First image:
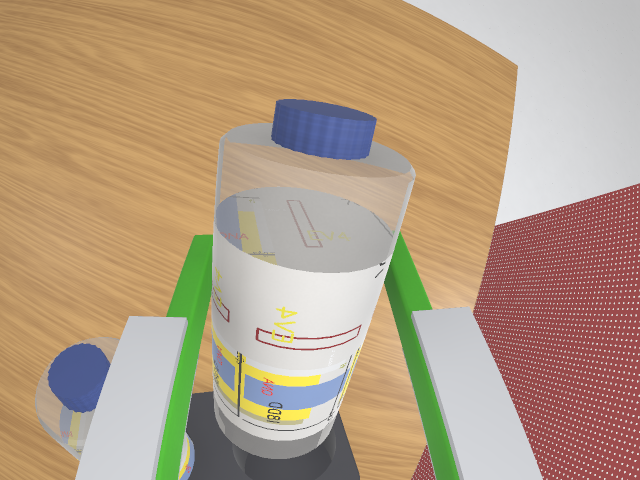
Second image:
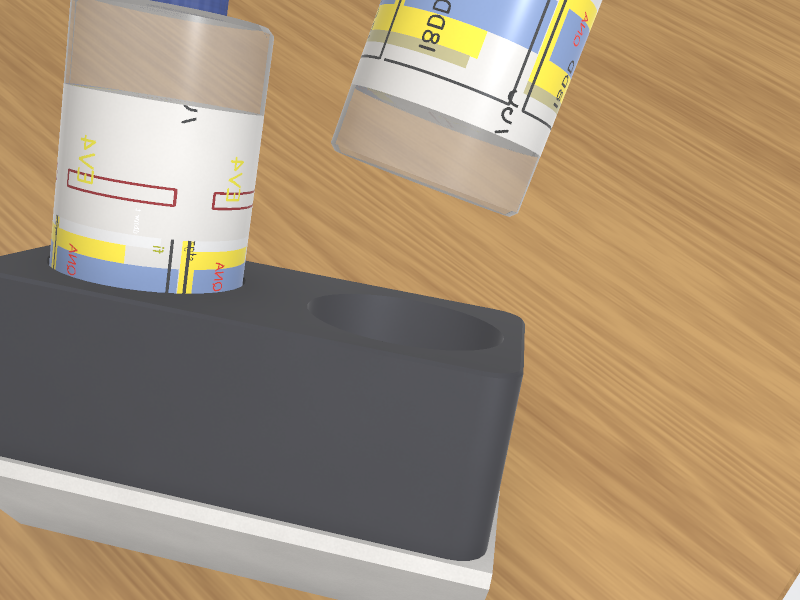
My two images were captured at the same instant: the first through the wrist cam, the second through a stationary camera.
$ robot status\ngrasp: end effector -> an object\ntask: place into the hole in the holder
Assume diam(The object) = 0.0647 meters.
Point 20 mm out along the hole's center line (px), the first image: (281, 428)
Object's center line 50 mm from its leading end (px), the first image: (284, 346)
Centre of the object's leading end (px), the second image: (422, 183)
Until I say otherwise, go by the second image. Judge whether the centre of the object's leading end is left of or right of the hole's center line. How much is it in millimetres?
Left, 2.2 mm
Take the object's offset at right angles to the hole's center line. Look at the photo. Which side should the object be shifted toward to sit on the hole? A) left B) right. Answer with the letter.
B
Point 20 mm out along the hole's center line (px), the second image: (415, 261)
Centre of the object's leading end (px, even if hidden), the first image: (274, 408)
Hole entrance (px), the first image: (283, 440)
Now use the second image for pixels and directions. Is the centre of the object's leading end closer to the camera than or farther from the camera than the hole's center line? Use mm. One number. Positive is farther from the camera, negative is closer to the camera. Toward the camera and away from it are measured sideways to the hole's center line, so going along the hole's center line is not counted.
0.2
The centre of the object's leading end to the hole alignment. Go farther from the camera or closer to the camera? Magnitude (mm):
Closer, 0.2 mm
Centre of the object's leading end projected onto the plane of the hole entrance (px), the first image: (280, 441)
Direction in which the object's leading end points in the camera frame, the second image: [-0.35, 0.92, 0.15]
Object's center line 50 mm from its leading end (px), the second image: (478, 34)
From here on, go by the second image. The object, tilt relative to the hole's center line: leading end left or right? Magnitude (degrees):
Left, 11°
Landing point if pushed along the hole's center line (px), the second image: (399, 318)
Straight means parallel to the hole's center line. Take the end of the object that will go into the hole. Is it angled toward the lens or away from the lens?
Toward the lens
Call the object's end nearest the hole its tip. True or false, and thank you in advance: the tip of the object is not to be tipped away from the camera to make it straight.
False
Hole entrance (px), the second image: (405, 319)
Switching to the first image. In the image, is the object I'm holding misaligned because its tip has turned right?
No
